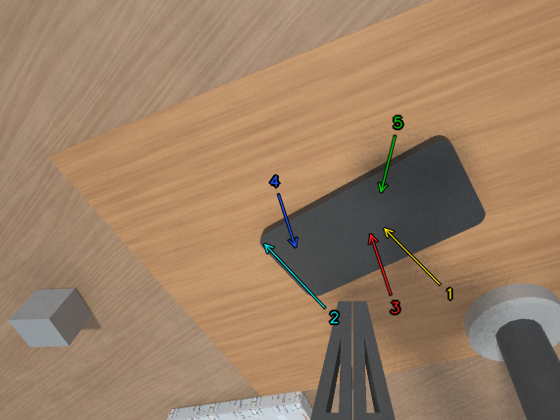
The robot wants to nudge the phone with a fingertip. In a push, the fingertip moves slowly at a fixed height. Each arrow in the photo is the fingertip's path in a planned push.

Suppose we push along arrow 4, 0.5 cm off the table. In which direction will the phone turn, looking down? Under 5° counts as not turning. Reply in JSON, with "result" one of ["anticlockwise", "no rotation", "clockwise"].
{"result": "anticlockwise"}
